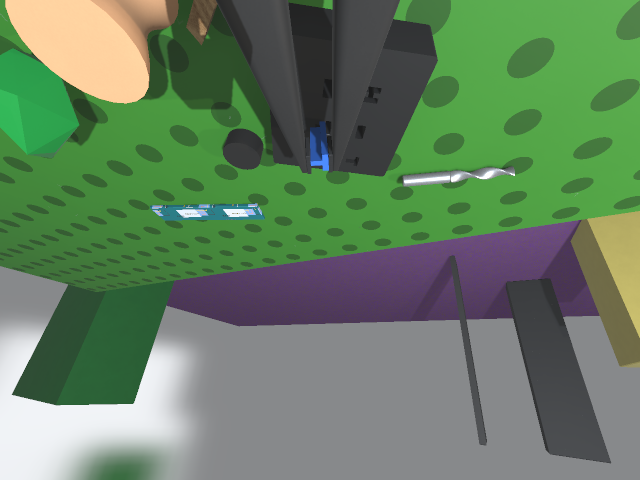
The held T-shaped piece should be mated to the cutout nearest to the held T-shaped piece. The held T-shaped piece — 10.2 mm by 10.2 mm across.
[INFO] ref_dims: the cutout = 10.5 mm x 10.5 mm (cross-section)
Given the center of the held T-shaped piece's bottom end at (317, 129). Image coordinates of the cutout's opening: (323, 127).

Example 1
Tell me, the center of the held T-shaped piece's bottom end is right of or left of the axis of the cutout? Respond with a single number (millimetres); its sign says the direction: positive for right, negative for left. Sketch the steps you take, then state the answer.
Tip at (317, 129), cutout at (323, 127)
Gap along the axis ≈ 3.1 mm
Pushed straight in, it lands at (318, 125)
Its miss has a component of 5.2 px left
Scale that way ≈ 1.5 px/mm
Offset = 5.2 / 1.5 = 3.5 mm
Final answer: -3.5
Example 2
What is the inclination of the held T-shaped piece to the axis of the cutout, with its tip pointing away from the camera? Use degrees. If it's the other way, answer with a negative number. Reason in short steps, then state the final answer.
If it were straight, the held T-shaped piece would be seen about 41° from end-on
It's seen about 26° from end-on
Its back end leans 41 - 26 = 15° towards the camera, so its tip points away from the camera
Final answer: +15
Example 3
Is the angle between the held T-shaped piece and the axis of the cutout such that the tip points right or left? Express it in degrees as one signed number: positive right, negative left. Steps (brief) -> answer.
Tip at (317, 129)
30 mm back along its center line: (319, 153)
If it were straight, that would be at (313, 163)
The difference has a component of 4.1 px right
At about 1.67 px/mm, that's 4.1 / 1.67 = 2.5 mm
Its back end leans asin(2.5 / 30) = 5° that way, so its tip points left
Final answer: -5
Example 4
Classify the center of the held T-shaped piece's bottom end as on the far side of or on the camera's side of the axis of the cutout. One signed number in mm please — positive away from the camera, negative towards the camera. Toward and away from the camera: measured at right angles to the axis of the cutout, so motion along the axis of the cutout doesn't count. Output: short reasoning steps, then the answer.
Tip at (317, 129), cutout at (323, 127)
Gap along the axis ≈ 3.1 mm
Pushed straight in, it lands at (318, 125)
Its miss has a component of 0.9 px towards the camera
Scale that way ≈ 1.23 px/mm
Offset = 0.9 / 1.23 = 0.7 mm
Final answer: -0.7
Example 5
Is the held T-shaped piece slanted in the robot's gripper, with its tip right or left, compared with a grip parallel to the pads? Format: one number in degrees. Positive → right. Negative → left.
0
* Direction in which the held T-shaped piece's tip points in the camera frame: [-0.03, -0.74, 0.67]
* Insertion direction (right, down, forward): [0.07, -0.88, 0.46]
